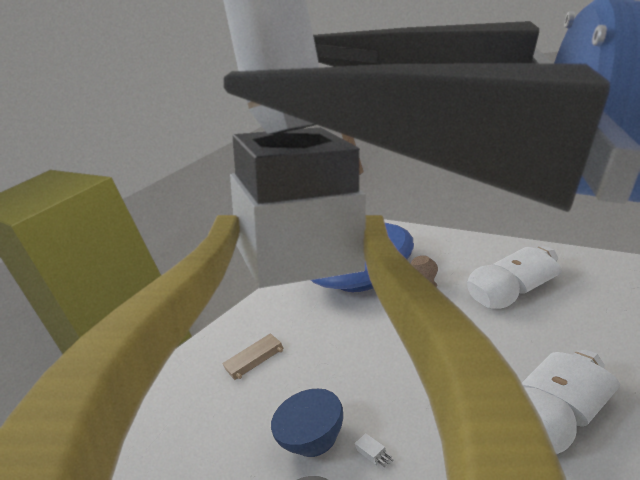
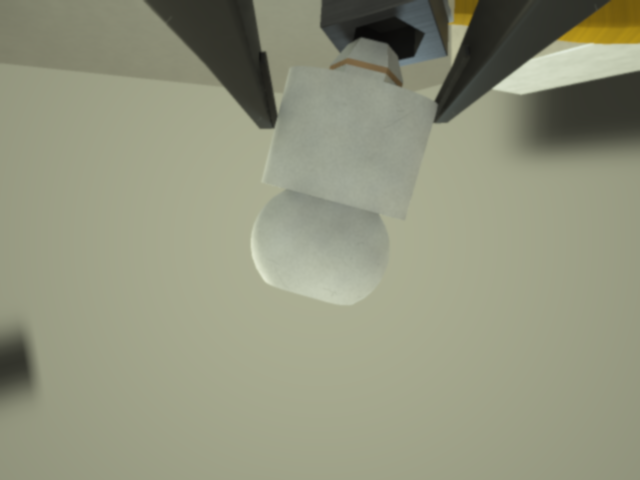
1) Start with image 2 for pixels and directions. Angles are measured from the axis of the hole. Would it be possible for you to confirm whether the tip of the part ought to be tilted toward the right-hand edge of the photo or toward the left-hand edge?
It ought to be tilted toward the left-hand edge.
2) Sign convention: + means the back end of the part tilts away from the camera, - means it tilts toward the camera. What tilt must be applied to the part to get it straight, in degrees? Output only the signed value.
-11
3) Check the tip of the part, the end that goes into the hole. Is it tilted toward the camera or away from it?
Toward the camera
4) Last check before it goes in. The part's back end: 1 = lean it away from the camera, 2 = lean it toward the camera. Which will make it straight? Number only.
2
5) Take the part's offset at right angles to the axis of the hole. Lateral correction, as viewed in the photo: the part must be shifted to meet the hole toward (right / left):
Right
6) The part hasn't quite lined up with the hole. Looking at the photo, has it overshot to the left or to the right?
It has overshot to the left.
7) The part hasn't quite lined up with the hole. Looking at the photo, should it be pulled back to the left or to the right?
It should be pulled back to the right.
